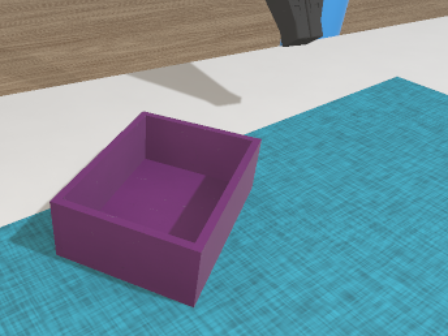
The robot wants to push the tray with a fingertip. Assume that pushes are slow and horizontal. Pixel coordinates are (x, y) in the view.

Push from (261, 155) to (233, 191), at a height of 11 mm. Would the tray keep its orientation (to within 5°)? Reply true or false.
false
